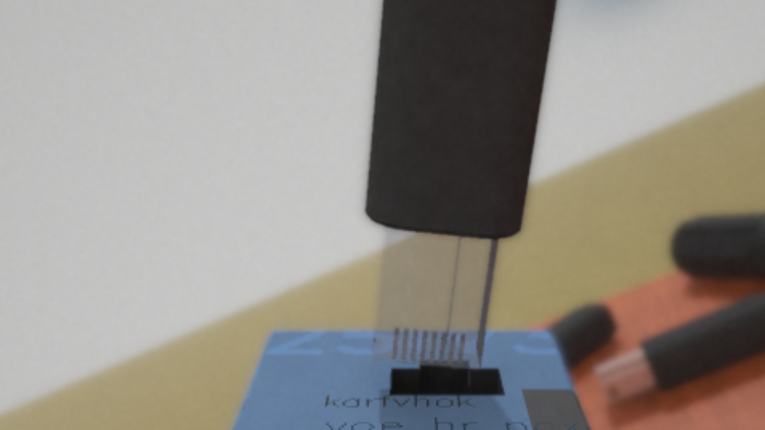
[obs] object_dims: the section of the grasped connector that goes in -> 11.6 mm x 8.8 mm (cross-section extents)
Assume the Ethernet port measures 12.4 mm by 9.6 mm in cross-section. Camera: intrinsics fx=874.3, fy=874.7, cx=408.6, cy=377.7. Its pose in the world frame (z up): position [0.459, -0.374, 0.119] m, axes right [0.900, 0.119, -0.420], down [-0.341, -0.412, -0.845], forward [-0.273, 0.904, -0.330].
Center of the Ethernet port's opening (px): [446, 381]
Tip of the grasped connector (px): [425, 354]
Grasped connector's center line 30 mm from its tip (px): [460, 66]
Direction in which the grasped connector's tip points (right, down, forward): [-0.10, 0.92, 0.39]
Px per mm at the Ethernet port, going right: 9.0
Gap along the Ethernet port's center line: 3.2 mm
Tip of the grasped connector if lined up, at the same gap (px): [446, 354]
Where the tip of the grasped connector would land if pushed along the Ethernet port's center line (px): [425, 381]
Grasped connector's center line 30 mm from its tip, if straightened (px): [427, 64]

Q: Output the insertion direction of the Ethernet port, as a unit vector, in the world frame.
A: [-0.42, 0.00, -0.91]

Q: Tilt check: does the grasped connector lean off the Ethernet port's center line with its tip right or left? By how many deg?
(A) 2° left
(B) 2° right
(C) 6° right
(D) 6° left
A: D

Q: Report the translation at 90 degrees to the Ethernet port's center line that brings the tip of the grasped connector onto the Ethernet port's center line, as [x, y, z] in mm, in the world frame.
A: [2.1, 0.3, -1.0]

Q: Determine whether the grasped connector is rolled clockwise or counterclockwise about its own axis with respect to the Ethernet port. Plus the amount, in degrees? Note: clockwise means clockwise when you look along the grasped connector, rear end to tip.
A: 0°

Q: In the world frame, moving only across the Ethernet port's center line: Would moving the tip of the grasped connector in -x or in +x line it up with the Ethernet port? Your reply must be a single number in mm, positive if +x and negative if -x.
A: +2.1

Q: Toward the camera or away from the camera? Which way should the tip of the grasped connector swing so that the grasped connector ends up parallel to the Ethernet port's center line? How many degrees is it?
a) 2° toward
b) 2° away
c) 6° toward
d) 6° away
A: b

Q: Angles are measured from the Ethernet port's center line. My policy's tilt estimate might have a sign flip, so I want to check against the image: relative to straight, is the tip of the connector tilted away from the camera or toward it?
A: The tip is tilted toward the camera.

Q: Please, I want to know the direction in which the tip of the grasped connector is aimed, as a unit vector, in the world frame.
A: [-0.51, -0.04, -0.86]
